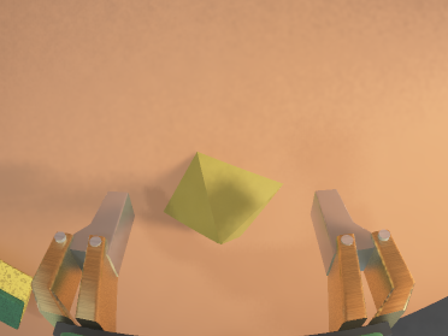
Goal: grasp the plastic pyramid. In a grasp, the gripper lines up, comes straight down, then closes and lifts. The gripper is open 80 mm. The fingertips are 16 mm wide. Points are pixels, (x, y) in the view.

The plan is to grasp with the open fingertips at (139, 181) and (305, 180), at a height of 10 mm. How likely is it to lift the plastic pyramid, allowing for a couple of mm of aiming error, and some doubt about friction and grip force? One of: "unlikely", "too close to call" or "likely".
unlikely
